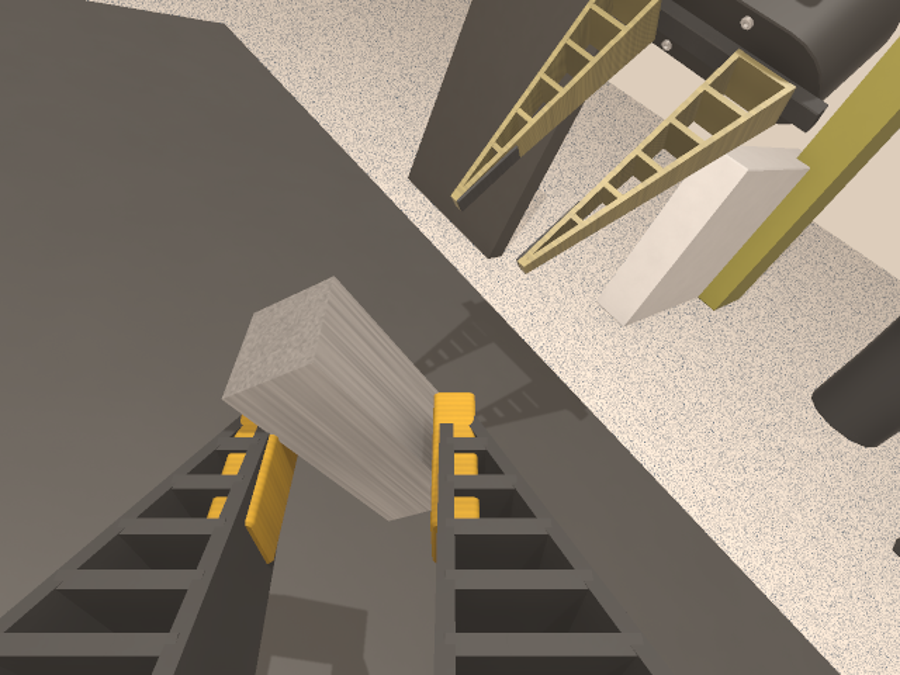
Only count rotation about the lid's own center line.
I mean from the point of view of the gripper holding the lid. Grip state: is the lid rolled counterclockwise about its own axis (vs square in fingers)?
yes
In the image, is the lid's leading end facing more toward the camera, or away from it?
away
